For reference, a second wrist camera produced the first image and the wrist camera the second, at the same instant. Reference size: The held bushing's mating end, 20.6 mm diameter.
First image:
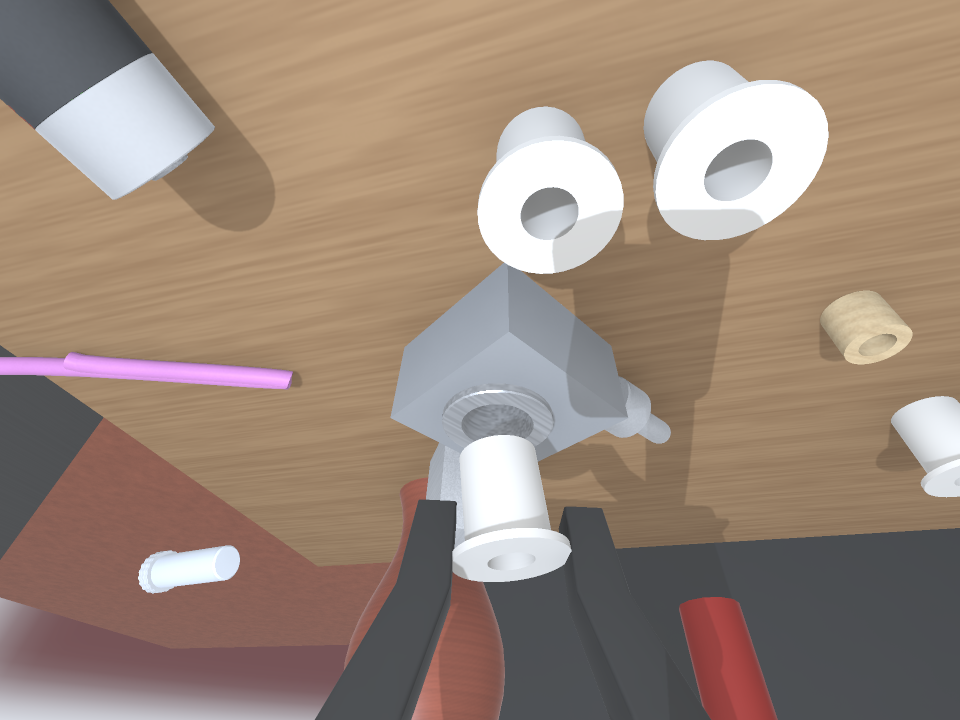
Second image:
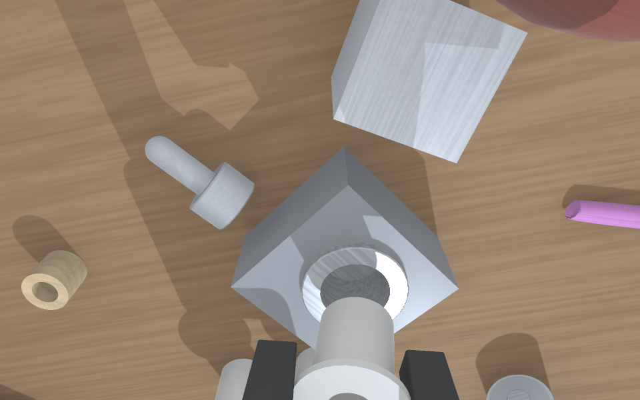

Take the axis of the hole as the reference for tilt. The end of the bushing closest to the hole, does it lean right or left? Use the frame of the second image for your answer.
It leans right.
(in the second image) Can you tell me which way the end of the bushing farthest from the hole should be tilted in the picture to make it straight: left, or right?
Right
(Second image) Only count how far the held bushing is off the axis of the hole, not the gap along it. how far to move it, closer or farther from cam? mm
closer, 2.4 mm
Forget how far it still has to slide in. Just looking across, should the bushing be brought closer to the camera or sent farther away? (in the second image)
closer
